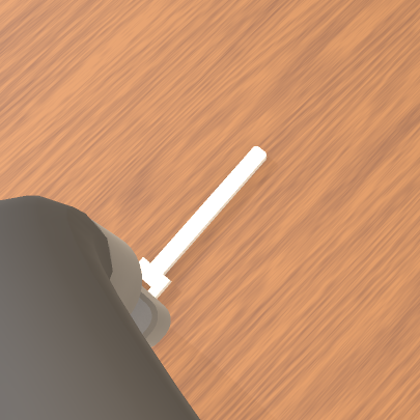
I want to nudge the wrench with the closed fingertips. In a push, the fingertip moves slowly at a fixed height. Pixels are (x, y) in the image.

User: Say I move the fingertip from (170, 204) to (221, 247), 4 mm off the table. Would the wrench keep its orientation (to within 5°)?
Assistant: No
